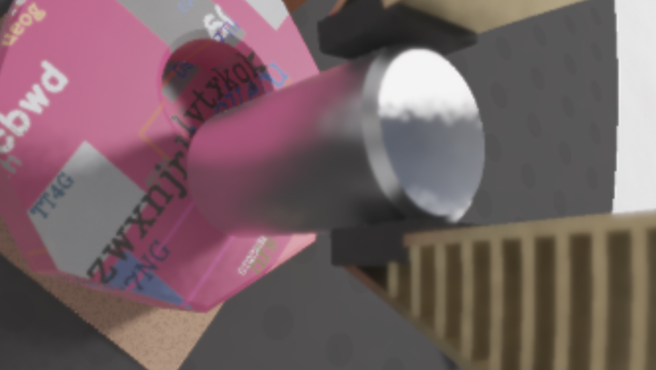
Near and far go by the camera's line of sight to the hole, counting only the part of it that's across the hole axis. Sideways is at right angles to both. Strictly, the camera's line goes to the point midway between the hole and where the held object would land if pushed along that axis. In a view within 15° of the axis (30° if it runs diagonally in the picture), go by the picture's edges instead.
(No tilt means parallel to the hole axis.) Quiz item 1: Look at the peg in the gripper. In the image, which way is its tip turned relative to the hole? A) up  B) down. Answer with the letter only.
A
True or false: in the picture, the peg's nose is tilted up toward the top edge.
True
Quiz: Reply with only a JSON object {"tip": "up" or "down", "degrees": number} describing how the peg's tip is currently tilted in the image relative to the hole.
{"tip": "up", "degrees": 2}
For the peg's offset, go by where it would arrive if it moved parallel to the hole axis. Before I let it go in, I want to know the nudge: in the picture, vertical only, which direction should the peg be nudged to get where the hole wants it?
Up
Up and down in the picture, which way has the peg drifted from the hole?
Down
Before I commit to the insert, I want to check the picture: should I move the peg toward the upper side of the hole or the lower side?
Move it toward the upper side in the picture.
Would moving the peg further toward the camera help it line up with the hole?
No
